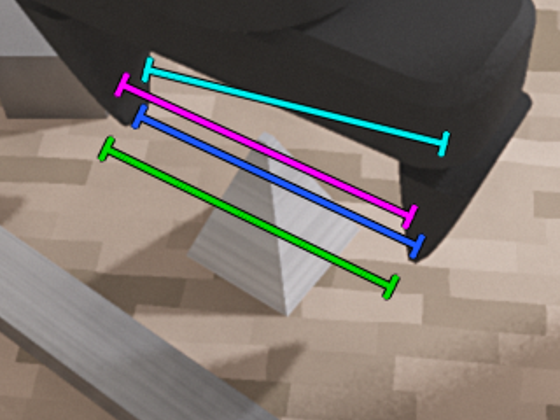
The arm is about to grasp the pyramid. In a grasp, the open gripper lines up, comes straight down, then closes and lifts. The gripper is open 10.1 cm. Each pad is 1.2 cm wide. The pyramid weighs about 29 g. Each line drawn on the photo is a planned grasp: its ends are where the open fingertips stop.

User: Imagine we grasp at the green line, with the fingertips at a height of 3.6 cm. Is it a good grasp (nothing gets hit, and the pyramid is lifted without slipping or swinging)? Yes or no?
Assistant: No
